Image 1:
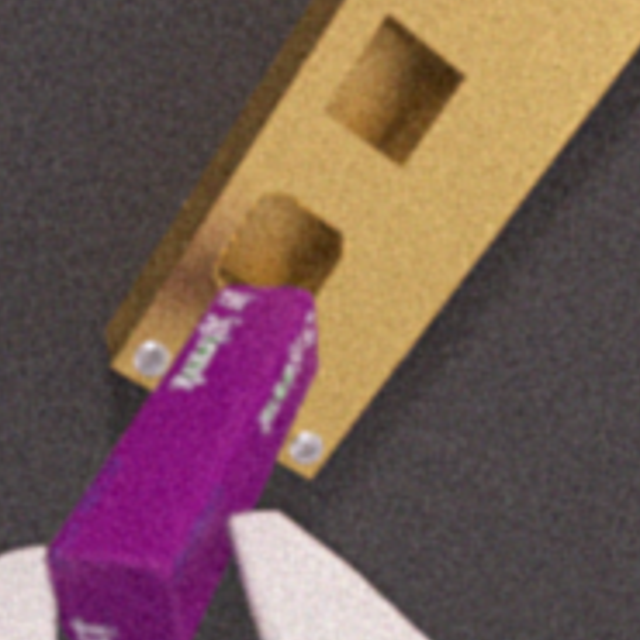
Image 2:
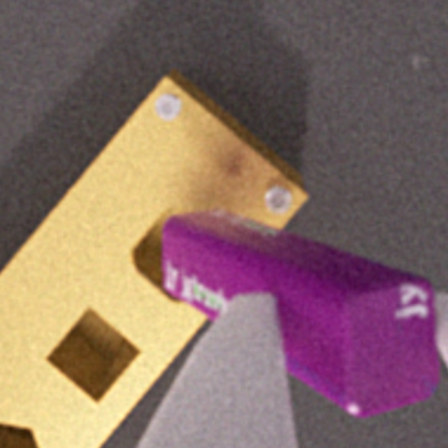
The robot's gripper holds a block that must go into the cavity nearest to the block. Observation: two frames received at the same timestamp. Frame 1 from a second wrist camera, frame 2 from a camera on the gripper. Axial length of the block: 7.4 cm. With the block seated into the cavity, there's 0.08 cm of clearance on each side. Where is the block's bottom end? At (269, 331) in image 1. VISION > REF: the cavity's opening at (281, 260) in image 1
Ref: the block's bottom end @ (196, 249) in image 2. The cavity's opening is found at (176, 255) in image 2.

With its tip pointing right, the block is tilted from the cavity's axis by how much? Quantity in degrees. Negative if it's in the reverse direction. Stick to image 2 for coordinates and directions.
-25
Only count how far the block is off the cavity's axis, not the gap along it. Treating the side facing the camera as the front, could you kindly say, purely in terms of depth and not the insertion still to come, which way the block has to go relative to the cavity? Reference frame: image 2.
Toward the back
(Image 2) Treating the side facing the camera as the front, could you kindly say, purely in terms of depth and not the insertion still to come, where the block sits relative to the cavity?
In front of it
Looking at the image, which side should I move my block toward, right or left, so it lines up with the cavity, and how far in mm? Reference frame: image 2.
Left, 4.6 mm
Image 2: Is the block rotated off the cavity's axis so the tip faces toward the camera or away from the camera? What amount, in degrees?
14° away
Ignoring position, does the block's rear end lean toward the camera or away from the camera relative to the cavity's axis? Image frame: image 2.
toward
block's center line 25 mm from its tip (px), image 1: (227, 406)
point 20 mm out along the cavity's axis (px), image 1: (306, 292)
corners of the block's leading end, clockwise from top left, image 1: (220, 287), (312, 291), (316, 375), (229, 369)
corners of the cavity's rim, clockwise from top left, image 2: (172, 202), (229, 251), (181, 308), (124, 259)
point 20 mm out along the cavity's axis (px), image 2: (169, 287)
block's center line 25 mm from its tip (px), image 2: (244, 272)
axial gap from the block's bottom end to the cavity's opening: 16.0 mm
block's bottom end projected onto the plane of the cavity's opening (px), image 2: (200, 227)
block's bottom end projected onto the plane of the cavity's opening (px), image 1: (252, 303)
